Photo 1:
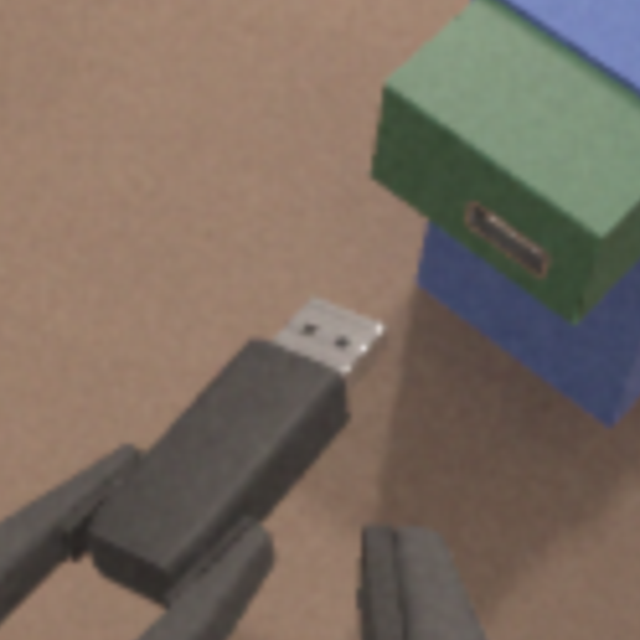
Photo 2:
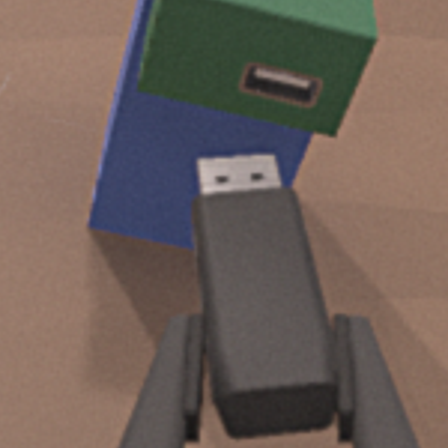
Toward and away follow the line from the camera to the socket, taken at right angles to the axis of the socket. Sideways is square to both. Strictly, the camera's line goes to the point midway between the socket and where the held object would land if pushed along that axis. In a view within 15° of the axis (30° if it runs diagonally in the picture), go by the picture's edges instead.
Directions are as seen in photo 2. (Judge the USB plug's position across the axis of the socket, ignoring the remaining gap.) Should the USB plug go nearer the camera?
No
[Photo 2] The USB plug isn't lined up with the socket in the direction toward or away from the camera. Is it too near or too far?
Too near
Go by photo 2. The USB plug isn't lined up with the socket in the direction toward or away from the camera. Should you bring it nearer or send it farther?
Farther
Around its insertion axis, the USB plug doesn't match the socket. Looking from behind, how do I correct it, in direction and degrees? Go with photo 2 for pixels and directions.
Clockwise by 16.5°
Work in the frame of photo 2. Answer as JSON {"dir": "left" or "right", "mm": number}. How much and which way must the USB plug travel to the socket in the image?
{"dir": "right", "mm": 7.3}
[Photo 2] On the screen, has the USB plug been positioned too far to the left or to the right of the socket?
It has been positioned too far to the left.
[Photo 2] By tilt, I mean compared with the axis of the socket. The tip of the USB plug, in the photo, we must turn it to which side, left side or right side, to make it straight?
right
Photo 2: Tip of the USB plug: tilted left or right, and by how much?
Left by 7.5°
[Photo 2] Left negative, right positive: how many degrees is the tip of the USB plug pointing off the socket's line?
-7.5°
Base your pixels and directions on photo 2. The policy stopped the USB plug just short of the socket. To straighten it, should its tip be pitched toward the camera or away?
Its tip should be pitched toward the camera.
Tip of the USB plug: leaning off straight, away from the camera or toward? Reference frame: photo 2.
Away
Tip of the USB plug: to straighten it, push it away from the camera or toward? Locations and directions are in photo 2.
Toward
